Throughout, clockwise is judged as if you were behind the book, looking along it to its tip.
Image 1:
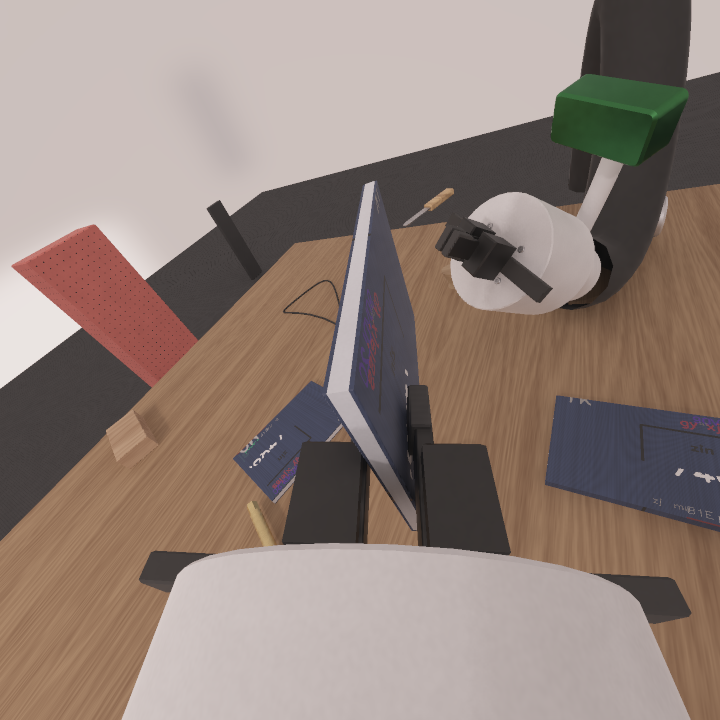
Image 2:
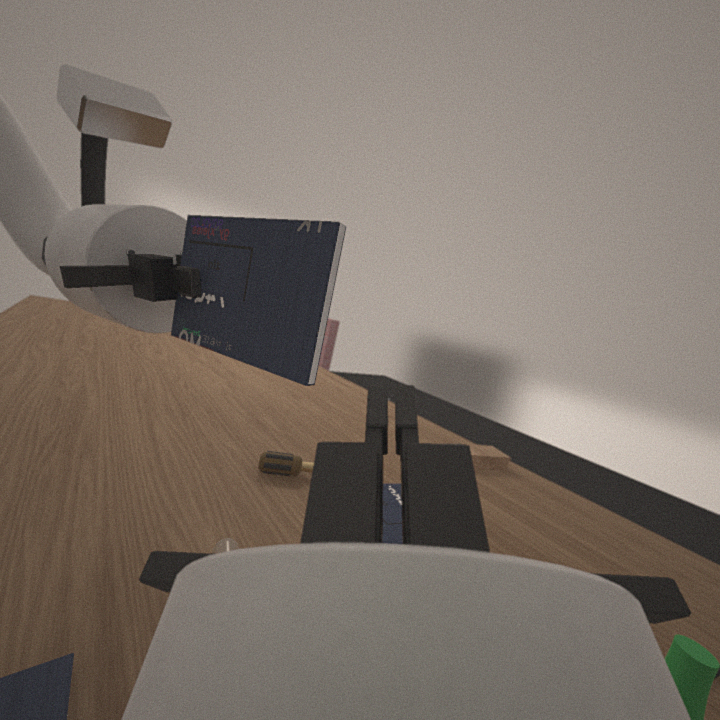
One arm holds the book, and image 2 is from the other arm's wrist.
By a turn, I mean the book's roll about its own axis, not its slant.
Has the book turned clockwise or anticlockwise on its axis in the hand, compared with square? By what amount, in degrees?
15° anticlockwise
